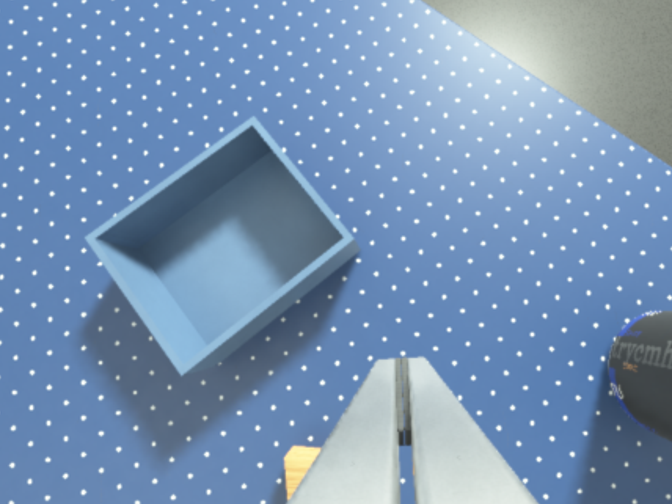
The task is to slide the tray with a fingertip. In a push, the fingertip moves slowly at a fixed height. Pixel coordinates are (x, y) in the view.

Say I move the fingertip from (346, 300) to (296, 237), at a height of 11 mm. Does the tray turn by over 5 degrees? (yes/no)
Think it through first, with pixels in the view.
In the view, it goes mostly up.
The center of mass is at (238, 245).
The push's line passes right of the center of mass.
Pushing up, right of the center of mass, turns it counterclockwise.
Answer: yes
